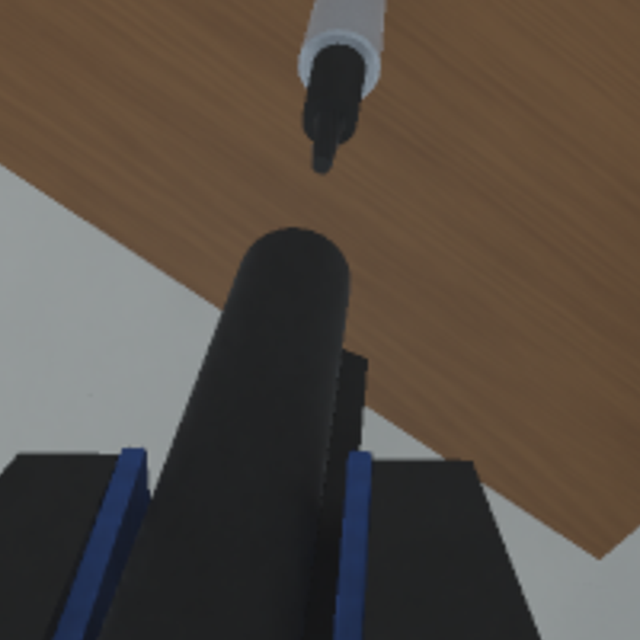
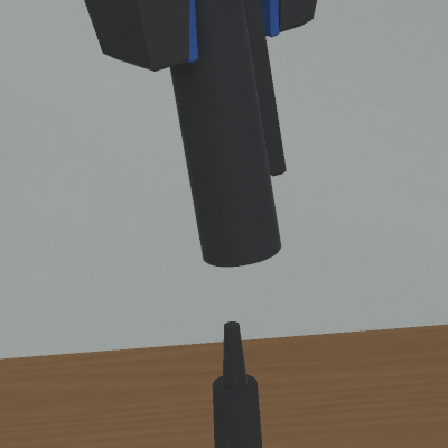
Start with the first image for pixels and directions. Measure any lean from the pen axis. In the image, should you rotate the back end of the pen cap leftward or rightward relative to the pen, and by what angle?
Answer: Rightward, 2°
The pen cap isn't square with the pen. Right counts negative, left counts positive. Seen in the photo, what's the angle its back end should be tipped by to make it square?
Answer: -2°
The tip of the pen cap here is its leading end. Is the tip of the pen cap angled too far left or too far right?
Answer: Too far right
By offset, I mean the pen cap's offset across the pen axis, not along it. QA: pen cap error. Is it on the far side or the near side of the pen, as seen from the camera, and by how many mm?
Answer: Far side, 5.1 mm
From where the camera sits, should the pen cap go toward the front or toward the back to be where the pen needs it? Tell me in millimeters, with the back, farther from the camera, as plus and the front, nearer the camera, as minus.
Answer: -5.1 mm
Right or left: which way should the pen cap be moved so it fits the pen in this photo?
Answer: right
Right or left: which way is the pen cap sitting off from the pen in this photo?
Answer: left
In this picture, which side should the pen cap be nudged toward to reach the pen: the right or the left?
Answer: It should be nudged toward the right.
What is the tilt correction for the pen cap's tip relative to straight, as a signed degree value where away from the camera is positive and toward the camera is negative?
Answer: -9°
